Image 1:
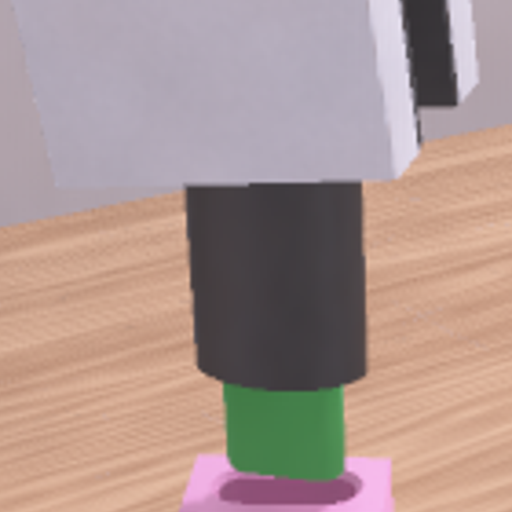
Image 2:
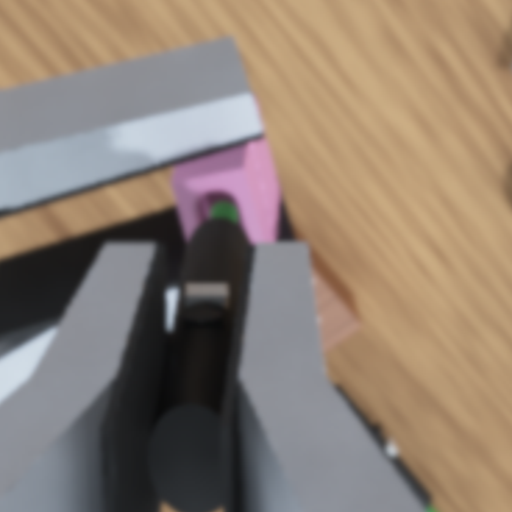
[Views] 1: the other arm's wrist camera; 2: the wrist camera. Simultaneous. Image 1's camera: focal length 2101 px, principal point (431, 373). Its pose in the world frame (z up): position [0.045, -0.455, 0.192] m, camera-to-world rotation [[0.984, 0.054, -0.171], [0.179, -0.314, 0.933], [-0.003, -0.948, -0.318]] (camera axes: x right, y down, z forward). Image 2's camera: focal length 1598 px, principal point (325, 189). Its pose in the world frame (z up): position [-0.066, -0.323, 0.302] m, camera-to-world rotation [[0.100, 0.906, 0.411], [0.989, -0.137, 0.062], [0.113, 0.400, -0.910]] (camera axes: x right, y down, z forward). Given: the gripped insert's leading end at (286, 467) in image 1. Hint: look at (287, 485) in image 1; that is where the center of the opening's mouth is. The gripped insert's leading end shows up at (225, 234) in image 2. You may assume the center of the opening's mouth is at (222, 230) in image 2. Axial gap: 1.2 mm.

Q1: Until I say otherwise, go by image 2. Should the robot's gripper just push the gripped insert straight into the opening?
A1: Not yet. Roll the gripped insert 12° counterclockwise, as seen from its rear end. Then guide it straight in.
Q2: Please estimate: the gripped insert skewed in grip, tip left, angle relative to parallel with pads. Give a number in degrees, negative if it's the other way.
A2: 0
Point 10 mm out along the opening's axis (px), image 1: (280, 355)
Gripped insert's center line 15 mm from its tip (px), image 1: (276, 266)
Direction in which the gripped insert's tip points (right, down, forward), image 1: [0.02, 0.90, 0.43]
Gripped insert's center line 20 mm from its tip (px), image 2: (212, 322)
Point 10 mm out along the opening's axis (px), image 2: (215, 271)
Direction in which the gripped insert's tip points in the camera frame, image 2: [0.01, -0.42, 0.91]
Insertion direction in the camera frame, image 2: [0.01, -0.42, 0.91]
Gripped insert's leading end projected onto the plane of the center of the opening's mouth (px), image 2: (226, 229)
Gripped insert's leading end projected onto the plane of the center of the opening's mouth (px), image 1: (287, 482)
